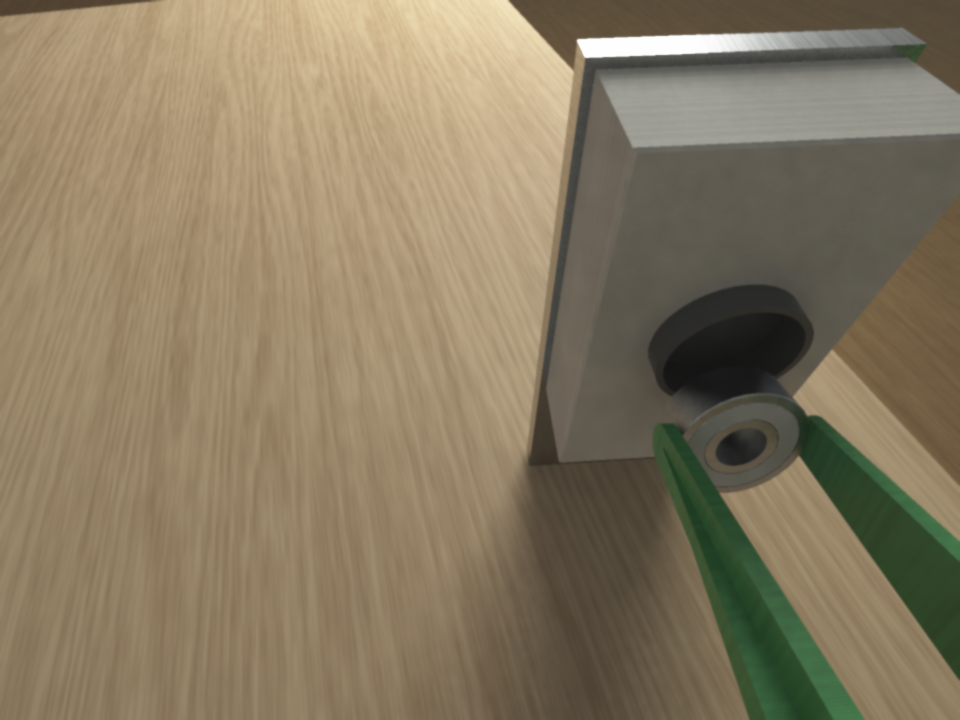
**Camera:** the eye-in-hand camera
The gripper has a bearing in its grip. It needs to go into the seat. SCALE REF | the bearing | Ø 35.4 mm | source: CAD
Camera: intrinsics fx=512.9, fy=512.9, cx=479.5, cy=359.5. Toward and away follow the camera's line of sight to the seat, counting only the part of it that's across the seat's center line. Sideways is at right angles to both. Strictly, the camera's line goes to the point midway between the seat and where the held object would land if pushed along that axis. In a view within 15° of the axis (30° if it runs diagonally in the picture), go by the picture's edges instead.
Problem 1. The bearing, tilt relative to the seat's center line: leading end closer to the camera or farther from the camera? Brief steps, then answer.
If it were straight, the bearing would be seen about 63° from end-on
It's seen about 47° from end-on
Its tail end leans 63 - 47 = 16° closer to the camera, so its leading end points farther from the camera
So: Farther

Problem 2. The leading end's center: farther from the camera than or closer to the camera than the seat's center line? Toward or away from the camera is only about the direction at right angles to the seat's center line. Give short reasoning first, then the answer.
Leading end at (720, 417), seat at (731, 359)
Gap along the axis ≈ 7.1 mm
Pushed straight in, it lands at (711, 396)
Its miss has a component of 28.6 px farther from the camera
Scale that way ≈ 1.87 px/mm
Offset = 28.6 / 1.87 = 15.3 mm
So: Farther

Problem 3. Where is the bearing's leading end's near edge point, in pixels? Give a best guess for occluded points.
(697, 376)

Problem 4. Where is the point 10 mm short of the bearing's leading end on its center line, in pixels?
(737, 441)

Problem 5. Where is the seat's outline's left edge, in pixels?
(665, 383)

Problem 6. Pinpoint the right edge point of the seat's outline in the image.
(805, 332)

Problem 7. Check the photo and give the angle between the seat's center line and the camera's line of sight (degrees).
58

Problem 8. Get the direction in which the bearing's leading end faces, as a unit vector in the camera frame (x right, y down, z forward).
[-0.05, -0.55, 0.83]

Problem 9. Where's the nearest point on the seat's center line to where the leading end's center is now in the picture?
(742, 381)

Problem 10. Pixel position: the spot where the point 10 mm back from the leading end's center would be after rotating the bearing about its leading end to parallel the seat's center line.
(733, 448)

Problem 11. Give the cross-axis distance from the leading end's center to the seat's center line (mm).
17.6
